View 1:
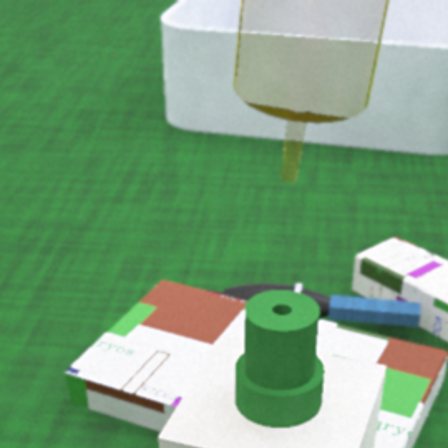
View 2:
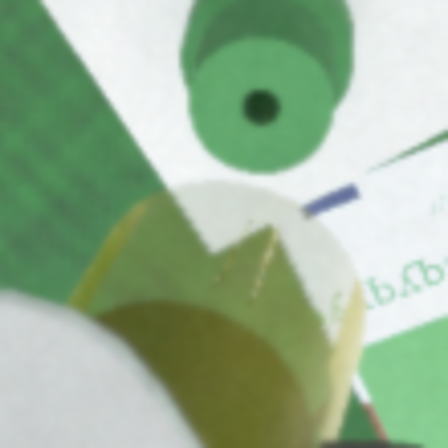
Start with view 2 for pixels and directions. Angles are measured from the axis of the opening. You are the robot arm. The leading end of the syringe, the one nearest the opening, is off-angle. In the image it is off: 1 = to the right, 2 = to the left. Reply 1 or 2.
1

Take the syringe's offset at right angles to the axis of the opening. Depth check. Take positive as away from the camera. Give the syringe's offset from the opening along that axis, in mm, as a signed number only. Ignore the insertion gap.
+1

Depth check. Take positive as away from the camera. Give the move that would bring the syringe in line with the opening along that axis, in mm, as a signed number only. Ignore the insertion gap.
-1

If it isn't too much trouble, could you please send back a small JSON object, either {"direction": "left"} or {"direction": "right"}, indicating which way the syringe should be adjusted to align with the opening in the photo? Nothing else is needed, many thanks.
{"direction": "left"}

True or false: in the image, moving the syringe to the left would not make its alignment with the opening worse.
True
